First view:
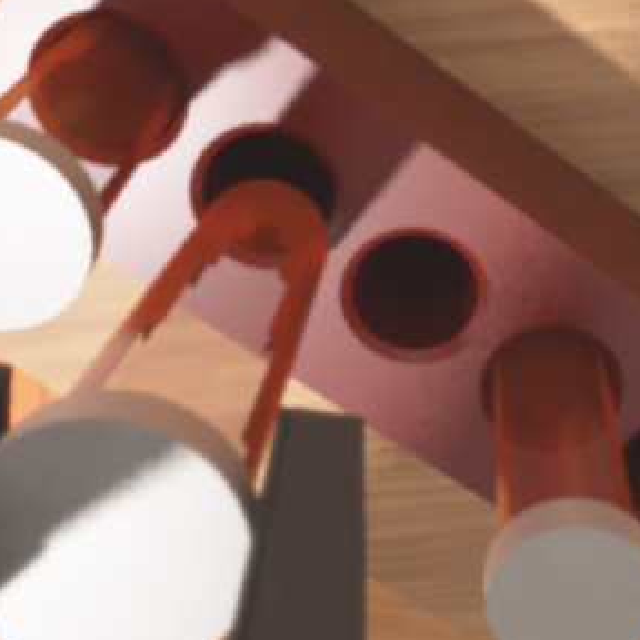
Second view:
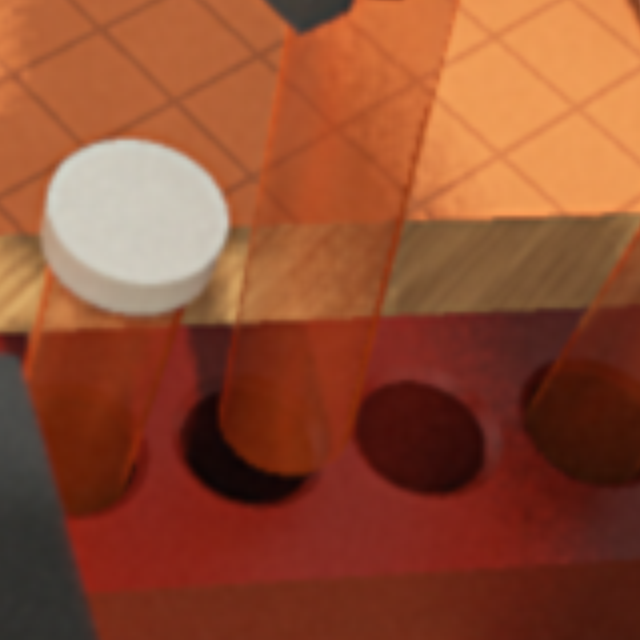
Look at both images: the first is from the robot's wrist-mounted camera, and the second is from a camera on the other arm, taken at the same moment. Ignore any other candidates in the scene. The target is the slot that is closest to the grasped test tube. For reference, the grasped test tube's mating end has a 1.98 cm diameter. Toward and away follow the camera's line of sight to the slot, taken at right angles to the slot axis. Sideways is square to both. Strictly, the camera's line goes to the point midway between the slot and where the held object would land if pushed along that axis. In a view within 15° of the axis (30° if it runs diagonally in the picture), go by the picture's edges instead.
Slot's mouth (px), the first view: (267, 197)
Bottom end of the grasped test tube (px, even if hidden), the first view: (265, 241)
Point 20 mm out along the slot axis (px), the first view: (249, 244)
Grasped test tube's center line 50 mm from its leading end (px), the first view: (215, 337)
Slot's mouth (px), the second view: (249, 439)
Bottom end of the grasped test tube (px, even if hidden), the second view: (283, 426)
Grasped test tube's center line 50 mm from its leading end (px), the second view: (333, 194)
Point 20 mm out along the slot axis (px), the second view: (278, 369)
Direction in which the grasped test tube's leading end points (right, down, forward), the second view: [0.00, 0.69, 0.72]
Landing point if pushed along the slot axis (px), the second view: (271, 454)
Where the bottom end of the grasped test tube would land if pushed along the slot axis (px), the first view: (272, 222)

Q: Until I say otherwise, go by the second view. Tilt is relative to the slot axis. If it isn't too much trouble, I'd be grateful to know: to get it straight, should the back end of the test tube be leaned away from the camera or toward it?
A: Toward

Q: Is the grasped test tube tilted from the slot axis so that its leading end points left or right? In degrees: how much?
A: Right, 7.4 degrees

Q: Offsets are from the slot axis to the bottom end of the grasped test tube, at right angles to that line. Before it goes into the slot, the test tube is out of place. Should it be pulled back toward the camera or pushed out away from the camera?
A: Pushed out

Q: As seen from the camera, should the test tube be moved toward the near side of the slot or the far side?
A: far

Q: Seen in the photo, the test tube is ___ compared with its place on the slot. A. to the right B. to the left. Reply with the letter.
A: A

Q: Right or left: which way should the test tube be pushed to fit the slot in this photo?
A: It should be pushed to the left.
